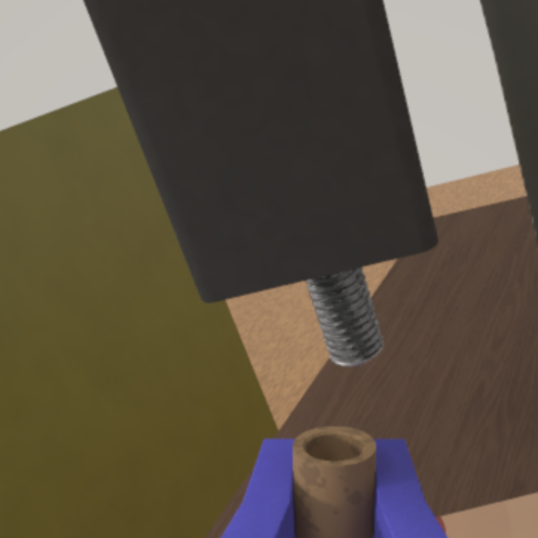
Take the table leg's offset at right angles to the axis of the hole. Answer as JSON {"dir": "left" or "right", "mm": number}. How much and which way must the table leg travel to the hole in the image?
{"dir": "left", "mm": 3}

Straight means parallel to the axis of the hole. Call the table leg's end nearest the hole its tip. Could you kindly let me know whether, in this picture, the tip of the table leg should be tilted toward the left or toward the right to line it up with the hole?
The tip should be tilted toward the left.

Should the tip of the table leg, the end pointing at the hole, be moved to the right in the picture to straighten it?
No

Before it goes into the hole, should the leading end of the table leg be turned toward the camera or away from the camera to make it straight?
toward

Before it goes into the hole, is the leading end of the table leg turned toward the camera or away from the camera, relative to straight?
away

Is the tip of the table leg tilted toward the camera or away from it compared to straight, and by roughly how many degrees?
Away from the camera, 12°

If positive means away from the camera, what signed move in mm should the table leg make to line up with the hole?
+5 mm
